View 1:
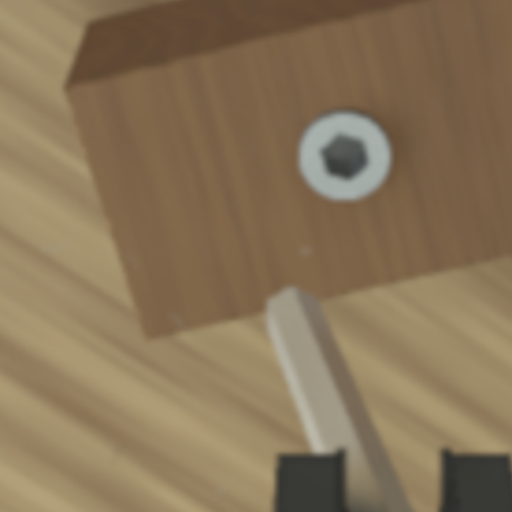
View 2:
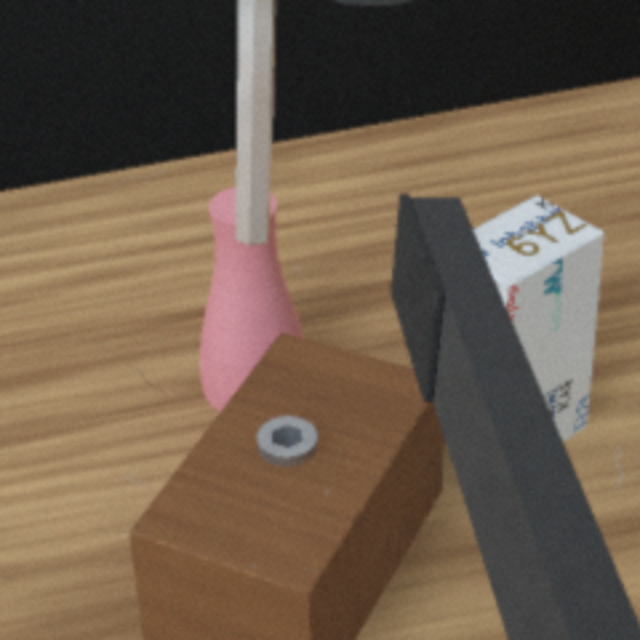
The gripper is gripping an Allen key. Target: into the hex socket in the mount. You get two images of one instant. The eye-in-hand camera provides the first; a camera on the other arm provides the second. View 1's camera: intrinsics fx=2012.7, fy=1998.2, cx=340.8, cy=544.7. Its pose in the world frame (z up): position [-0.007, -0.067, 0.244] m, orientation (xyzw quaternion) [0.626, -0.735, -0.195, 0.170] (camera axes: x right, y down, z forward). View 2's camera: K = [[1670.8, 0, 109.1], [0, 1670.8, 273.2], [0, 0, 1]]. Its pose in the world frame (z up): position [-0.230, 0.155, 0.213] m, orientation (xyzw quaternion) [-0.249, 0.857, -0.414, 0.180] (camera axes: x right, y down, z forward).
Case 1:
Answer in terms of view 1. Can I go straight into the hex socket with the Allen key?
No. Tilt the Allen key's rear end 9° to the left and 3° away from the viewer, pivoting on its tip. Twist it 14° anticlockwise, as seen from its rear end. Shift the Allen key 6.3 mm to the right. Then slide it straight in.
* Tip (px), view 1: (291, 311)
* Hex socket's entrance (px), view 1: (344, 157)
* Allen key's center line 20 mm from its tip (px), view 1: (320, 380)
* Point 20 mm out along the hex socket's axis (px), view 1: (346, 210)
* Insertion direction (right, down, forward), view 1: [-0.01, -0.50, 0.87]
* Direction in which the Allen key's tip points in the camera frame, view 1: [-0.17, -0.45, 0.88]
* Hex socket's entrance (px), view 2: (287, 436)
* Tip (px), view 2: (252, 238)
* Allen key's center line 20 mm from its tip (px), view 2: (254, 136)
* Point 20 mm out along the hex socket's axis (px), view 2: (283, 359)
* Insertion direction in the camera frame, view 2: [0.10, 0.80, 0.59]
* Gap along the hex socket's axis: 52.3 mm
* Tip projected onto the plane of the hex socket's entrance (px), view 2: (266, 453)
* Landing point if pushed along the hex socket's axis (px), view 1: (297, 156)
